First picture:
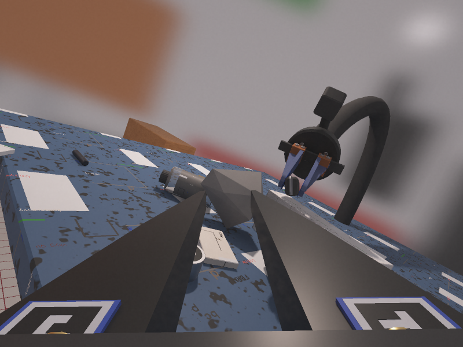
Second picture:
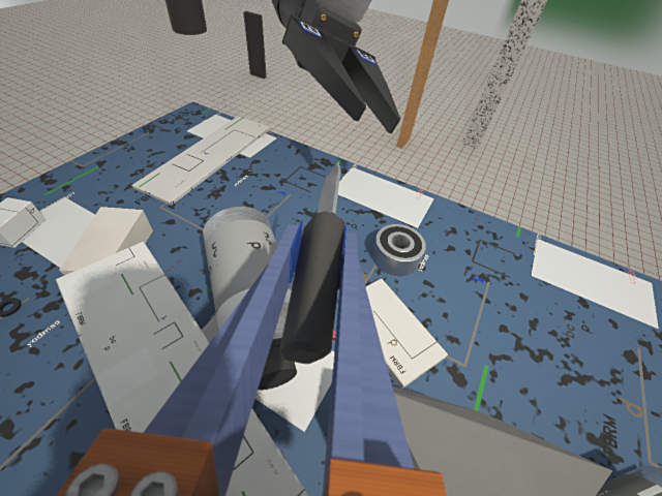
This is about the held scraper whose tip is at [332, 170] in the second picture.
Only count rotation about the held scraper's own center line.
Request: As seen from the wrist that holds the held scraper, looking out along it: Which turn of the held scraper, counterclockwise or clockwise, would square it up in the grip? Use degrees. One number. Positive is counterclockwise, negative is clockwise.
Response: 24.9
